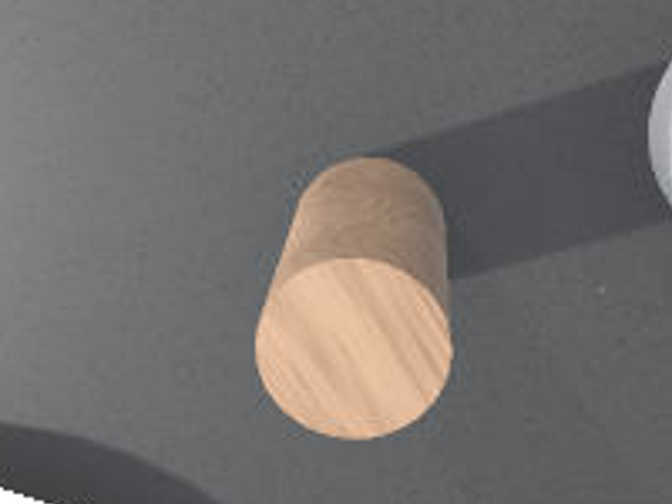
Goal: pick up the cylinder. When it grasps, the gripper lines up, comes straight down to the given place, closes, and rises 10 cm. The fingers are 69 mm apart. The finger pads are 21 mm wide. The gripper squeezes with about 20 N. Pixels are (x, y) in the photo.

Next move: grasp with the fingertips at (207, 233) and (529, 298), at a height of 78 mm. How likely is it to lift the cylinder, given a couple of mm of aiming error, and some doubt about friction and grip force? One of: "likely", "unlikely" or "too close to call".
too close to call
